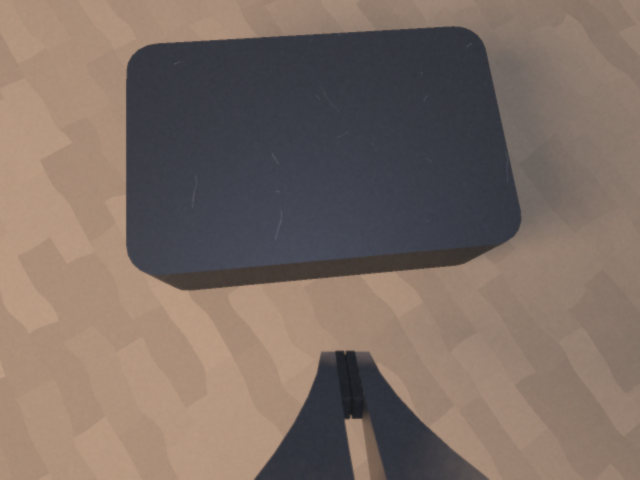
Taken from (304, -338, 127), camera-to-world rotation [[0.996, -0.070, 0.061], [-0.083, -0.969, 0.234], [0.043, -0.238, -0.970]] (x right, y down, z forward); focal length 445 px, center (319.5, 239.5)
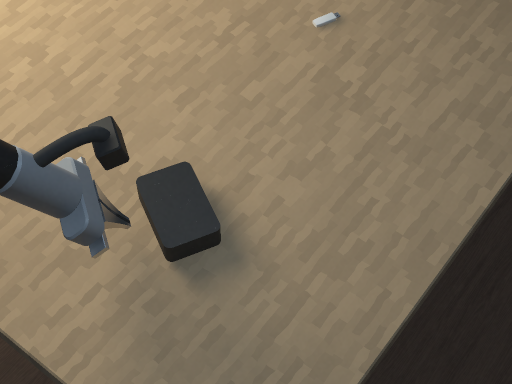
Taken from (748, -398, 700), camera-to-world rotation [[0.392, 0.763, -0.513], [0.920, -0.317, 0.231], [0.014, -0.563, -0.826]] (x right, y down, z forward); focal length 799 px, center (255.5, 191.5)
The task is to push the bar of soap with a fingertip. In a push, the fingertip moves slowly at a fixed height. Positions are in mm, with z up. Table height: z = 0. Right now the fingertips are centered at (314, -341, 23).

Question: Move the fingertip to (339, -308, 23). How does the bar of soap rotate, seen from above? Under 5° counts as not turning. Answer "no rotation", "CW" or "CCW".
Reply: CCW
